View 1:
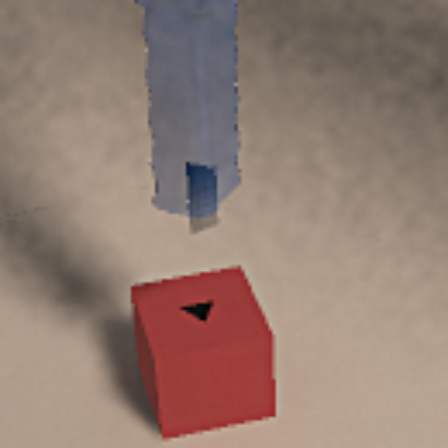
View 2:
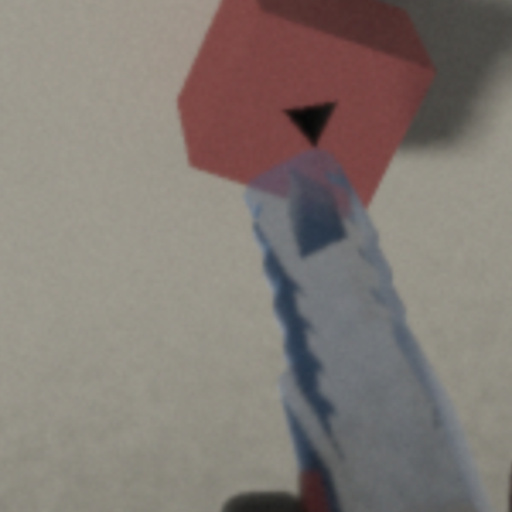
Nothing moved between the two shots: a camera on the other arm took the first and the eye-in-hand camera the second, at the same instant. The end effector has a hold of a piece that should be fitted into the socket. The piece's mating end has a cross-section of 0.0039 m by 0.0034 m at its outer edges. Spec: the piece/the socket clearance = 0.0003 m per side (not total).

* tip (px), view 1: x=199, y=225
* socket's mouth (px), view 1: x=199, y=310
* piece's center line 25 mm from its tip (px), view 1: x=191, y=32
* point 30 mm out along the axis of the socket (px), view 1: x=188, y=100
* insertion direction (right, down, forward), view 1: [-0.05, 0.78, 0.62]
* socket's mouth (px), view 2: x=311, y=120
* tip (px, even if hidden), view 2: x=303, y=188
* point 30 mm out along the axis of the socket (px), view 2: x=372, y=300
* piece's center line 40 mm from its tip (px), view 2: x=397, y=494
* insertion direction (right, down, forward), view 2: [-0.02, -0.47, 0.88]
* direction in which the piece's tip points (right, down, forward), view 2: [-0.02, -0.47, 0.88]
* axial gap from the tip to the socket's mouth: 15 mm
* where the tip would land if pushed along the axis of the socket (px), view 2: x=278, y=108
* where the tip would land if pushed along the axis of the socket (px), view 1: x=204, y=324

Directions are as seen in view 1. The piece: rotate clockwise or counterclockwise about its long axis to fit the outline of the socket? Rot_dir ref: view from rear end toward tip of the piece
counterclockwise

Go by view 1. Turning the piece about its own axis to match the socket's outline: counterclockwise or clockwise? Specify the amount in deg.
counterclockwise, 40 degrees

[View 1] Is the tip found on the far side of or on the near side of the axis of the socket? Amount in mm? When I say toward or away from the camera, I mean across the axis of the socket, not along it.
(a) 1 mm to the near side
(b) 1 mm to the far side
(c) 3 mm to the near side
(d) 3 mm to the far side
c

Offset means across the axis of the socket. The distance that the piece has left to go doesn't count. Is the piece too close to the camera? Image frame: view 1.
Yes.
